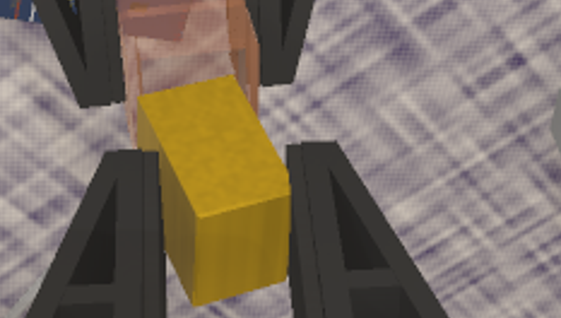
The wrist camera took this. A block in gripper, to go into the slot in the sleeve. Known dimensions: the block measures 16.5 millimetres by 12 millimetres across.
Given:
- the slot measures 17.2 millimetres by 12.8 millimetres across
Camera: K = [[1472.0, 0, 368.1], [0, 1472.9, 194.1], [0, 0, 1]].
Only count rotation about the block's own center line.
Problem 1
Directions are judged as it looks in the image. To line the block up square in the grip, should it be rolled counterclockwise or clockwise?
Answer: counterclockwise

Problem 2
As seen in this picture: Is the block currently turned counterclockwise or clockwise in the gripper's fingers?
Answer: clockwise

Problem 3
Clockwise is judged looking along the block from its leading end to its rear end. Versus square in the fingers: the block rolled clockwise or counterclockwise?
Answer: counterclockwise
